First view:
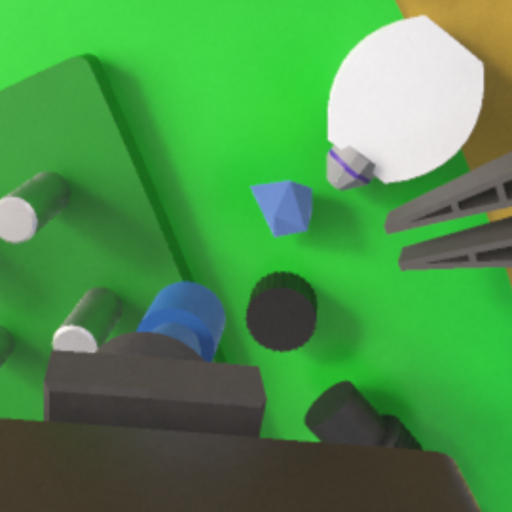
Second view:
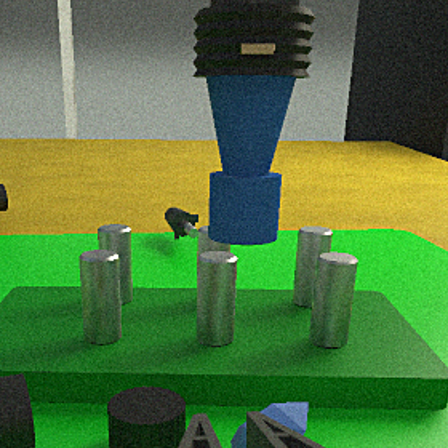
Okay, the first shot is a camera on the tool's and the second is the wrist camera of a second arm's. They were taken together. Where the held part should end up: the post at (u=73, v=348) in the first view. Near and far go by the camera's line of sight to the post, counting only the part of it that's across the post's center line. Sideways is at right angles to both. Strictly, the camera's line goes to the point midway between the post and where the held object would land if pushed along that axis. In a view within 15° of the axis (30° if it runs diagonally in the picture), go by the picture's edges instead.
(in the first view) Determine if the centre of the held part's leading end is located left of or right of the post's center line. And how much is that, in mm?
24.9 mm right
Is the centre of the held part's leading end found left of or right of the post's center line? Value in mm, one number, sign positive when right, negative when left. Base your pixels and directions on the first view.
24.9
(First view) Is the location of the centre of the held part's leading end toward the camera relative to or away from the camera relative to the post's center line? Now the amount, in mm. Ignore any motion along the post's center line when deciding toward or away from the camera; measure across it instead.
38.6 mm toward
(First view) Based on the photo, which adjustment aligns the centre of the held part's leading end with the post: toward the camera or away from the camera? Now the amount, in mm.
38.6 mm away
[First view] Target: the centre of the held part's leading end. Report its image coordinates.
(188,316)
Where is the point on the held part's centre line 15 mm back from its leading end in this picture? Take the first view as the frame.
(177,339)
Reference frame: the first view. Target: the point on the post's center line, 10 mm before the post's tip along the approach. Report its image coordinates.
(64,362)
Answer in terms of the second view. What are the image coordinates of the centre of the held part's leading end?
(242,237)
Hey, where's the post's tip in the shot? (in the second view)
(217,255)
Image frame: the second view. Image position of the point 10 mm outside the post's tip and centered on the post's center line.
(218,229)
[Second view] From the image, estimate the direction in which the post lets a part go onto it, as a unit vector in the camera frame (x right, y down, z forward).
[0.00, 0.91, 0.41]
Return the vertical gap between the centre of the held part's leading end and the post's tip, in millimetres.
17.6
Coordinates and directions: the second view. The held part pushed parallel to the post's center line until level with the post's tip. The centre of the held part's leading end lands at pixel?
(239,293)
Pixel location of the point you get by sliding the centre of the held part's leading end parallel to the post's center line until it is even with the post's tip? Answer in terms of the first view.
(198,292)
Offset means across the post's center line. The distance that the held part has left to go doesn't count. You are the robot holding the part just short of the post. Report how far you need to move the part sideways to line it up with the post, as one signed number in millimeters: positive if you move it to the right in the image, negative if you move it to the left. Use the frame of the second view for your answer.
-8.2 mm
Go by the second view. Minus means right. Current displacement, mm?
-8.2 mm
